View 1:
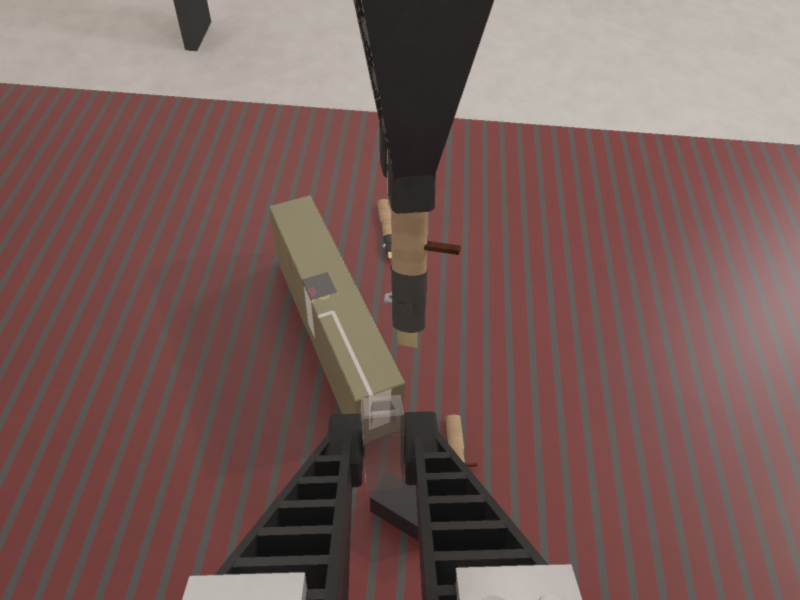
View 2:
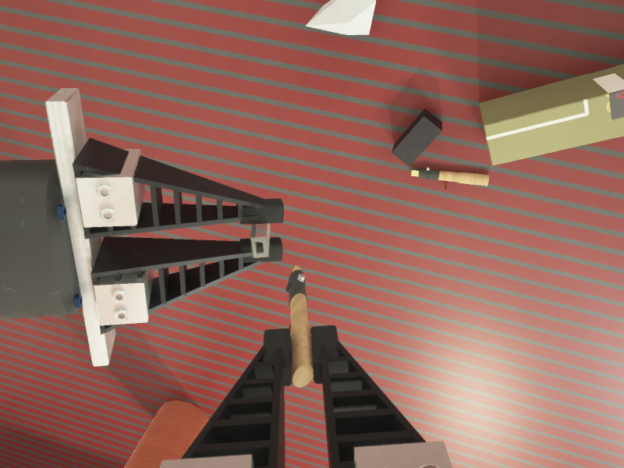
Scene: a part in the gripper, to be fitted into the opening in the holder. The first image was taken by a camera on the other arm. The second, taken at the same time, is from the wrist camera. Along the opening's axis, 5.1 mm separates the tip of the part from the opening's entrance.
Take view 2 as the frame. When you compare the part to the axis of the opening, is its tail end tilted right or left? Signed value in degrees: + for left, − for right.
-1.1
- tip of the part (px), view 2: (295, 270)
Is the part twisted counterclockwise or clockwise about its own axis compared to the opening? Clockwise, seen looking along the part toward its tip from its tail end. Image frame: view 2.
clockwise
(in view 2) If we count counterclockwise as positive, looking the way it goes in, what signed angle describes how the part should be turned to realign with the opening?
23.4°
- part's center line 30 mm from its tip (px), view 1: (409, 220)
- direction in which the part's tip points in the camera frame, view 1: [0.01, 0.81, 0.58]
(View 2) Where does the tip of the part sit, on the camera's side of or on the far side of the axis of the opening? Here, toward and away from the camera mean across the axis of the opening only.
far side
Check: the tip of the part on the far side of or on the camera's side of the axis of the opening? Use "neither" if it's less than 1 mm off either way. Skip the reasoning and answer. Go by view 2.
far side
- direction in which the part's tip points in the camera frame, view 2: [-0.06, -0.46, 0.89]
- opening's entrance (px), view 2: (259, 248)
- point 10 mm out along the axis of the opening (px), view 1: (381, 369)
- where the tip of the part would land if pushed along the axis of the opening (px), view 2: (295, 263)
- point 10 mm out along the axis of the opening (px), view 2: (258, 262)
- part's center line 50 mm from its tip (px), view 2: (302, 369)
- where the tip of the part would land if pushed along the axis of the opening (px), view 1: (408, 361)
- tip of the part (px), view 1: (408, 343)
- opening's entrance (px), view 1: (382, 405)
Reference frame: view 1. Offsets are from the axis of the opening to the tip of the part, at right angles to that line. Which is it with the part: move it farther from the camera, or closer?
Move it closer to the camera, 13.2 mm.
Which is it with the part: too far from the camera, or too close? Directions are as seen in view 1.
Too far from the camera, 13.2 mm.
